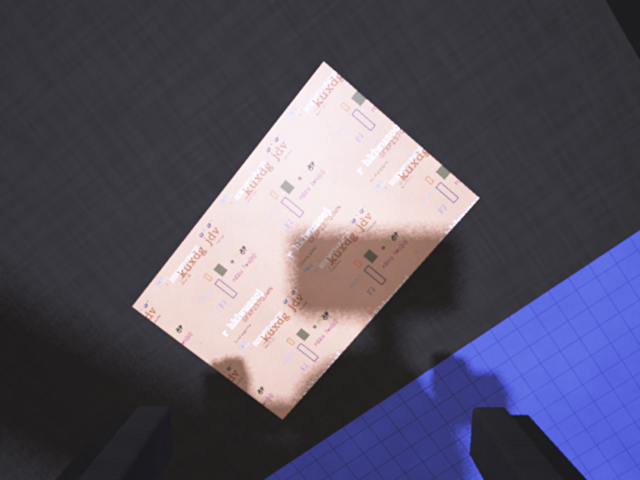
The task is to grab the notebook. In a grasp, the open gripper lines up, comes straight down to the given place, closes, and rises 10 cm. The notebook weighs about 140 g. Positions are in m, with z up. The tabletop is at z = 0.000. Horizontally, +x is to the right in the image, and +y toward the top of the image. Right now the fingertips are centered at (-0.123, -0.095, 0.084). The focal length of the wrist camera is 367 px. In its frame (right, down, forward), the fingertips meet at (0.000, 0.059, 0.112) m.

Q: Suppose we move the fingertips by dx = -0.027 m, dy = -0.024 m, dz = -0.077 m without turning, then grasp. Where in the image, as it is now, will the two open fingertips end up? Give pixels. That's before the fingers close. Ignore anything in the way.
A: (182, 374) and (356, 375)

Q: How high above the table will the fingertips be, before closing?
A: 0.007 m

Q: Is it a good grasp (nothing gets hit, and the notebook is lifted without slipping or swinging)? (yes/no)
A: no
